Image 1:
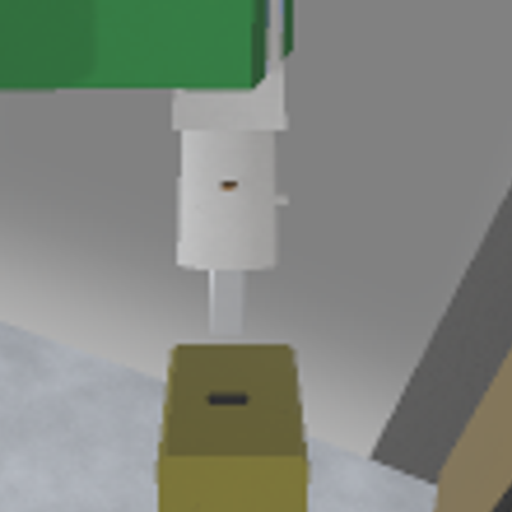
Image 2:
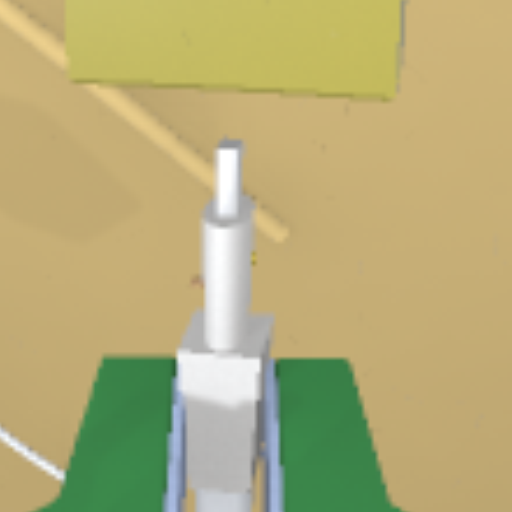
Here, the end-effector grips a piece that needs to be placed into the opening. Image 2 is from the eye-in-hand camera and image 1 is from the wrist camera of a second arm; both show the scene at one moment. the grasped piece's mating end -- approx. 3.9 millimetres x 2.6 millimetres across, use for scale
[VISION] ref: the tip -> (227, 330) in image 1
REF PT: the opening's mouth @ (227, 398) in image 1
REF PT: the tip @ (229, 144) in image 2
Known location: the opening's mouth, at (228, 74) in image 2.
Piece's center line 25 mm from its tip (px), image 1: (228, 106)
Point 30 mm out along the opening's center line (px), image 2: (225, 322)
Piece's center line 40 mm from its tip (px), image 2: (225, 451)
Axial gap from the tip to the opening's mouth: 8.0 mm
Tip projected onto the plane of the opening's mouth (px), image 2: (230, 74)
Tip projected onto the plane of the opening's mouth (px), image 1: (227, 398)
